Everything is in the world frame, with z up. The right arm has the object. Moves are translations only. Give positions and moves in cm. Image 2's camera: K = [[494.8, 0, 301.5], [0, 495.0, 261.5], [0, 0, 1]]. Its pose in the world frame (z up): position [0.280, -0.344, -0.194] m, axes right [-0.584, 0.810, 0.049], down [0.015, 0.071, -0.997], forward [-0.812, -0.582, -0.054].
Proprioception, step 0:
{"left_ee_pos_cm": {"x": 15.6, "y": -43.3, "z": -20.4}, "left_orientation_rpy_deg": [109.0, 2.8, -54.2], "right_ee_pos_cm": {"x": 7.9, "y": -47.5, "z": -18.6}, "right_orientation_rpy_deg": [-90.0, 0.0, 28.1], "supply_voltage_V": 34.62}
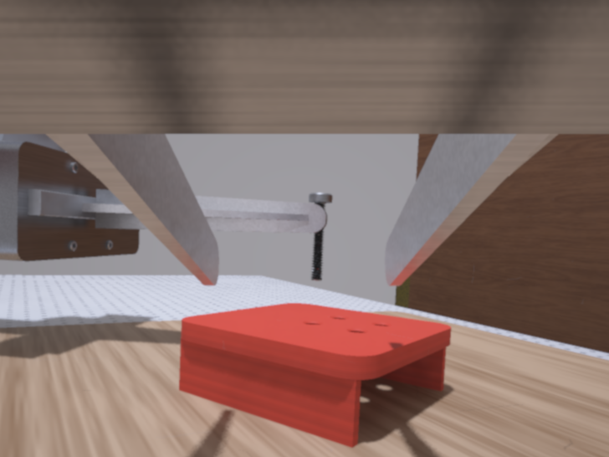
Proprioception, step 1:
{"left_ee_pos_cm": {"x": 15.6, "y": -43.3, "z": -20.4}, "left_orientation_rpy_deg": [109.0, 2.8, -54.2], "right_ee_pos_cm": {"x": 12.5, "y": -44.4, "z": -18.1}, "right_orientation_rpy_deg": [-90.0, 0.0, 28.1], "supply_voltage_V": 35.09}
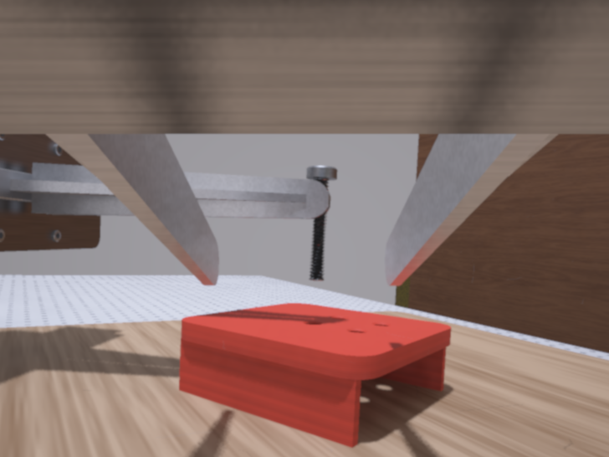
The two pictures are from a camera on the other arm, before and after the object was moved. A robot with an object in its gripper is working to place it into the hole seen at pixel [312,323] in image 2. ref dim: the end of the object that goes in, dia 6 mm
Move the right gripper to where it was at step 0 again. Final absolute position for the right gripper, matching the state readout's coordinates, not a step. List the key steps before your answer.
Now at {"x": 12.5, "y": -44.4, "z": -18.1}
Move by {"x": -4.6, "y": -3.1, "z": -0.5}
x: 12.5 - 4.6 = 7.9
y: -44.4 - 3.1 = -47.5
z: -18.1 - 0.5 = -18.6
=> {"x": 7.9, "y": -47.5, "z": -18.6}
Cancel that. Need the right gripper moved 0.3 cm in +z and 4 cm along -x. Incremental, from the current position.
{"x": -4.0, "y": 0.0, "z": 0.3}
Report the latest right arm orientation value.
[-90.0, 0.0, 28.1]
